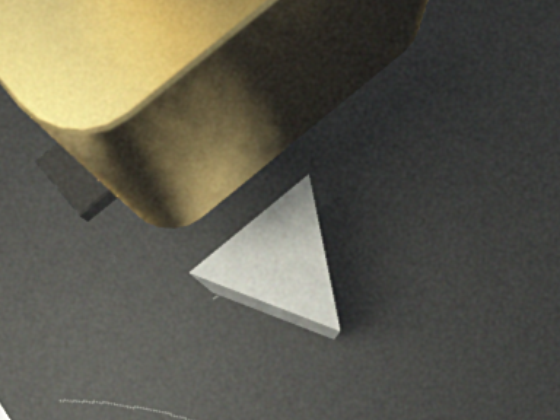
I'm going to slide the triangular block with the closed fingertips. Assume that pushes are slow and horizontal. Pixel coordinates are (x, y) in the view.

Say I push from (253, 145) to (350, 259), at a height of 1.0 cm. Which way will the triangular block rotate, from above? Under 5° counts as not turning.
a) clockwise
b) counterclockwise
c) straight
a
